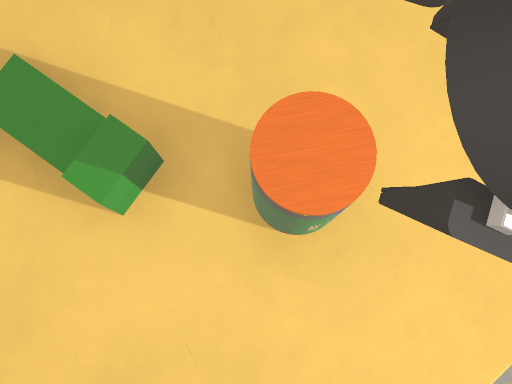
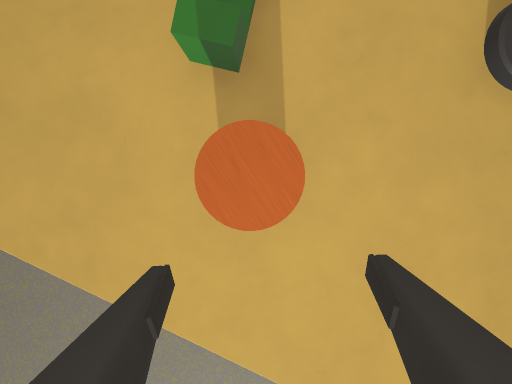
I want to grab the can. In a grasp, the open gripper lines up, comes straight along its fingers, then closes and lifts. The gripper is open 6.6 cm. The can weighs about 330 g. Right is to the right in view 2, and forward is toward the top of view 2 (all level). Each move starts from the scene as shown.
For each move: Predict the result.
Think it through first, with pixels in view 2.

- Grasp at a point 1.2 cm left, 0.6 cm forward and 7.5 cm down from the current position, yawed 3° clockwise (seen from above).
Open fingertips: (192, 217) and (301, 217)
Their height above the table: 12.2 cm
Way in: clear.
The fingers overlap it by 0.3 cm from their tips.
They meet a corner or a slope.
That's too steep for friction to hold.
Answer: It slips out as the fingers close.

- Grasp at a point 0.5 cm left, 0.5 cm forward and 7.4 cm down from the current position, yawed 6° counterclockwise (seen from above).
Open fingertips: (203, 227) and (312, 210)
Their height above the table: 12.3 cm
Way in: clear.
The fingers overlap it by 0.2 cm from their tips.
They meet a corner or a slope.
That's too steep for friction to hold.
Answer: It slips out as the fingers close.
